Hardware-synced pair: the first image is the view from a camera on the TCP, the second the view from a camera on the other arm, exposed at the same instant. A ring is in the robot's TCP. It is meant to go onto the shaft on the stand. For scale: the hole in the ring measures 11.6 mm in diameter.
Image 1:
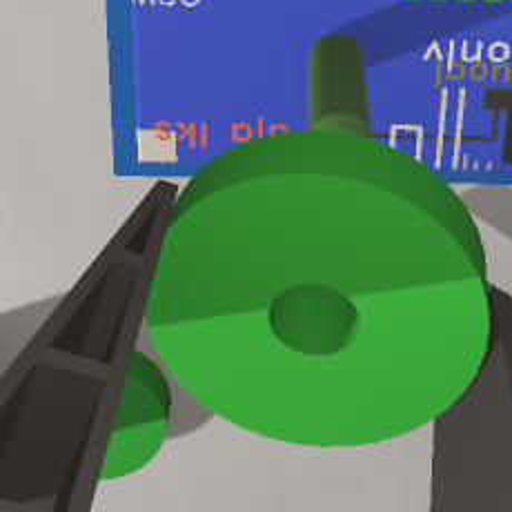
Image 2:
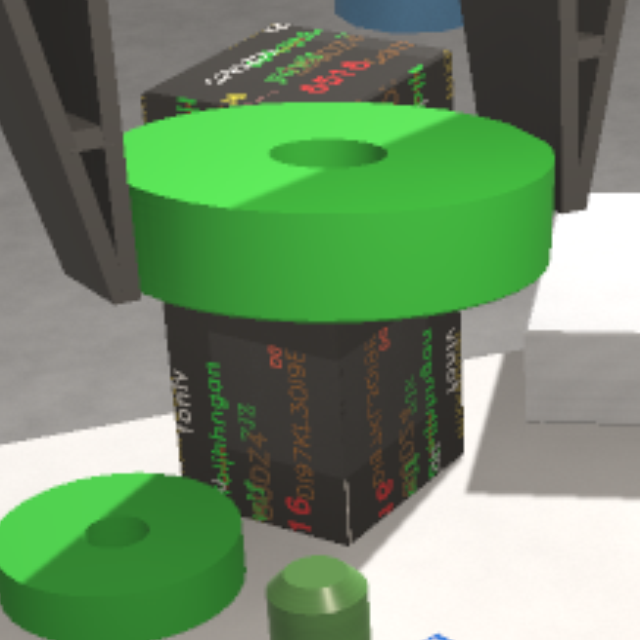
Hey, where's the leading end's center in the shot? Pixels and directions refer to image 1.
(323, 268)
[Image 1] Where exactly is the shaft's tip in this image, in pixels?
(340, 147)
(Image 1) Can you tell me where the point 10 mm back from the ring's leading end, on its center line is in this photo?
(314, 319)
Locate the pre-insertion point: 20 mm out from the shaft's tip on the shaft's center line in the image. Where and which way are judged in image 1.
(343, 213)
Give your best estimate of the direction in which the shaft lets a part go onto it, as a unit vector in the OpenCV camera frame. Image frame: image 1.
[-0.04, -0.38, 0.92]
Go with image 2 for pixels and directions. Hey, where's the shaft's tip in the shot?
(315, 571)
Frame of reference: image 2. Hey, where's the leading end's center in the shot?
(328, 255)
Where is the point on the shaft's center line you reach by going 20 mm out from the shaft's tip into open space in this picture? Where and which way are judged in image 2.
(303, 403)
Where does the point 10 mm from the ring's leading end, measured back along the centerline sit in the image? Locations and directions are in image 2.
(328, 154)
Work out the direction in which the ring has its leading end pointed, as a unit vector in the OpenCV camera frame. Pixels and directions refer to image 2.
[0.00, 0.88, 0.47]
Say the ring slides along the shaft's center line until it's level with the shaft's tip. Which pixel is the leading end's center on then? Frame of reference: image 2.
(348, 565)
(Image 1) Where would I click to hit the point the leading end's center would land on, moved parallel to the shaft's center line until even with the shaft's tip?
(321, 138)
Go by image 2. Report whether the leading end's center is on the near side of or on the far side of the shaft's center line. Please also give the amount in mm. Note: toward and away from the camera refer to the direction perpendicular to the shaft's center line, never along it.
1 mm to the far side
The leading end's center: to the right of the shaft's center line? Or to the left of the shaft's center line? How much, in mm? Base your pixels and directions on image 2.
4 mm right
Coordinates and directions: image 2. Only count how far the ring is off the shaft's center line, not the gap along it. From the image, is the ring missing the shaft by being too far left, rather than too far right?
No
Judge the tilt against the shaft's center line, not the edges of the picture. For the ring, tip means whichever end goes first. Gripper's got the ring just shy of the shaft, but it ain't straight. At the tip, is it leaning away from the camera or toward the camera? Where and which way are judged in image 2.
Toward
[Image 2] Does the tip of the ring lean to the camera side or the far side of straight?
It leans to the camera side, by 6.6°.
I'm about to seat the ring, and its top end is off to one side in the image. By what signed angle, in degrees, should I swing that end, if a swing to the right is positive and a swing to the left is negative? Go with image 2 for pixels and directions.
-3.7°
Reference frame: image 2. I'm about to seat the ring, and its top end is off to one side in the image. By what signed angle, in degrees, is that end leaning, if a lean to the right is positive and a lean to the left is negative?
3.7°
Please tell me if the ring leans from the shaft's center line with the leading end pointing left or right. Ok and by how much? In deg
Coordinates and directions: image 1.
7.2 degrees right
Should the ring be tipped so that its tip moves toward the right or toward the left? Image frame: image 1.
Its tip should move toward the left.
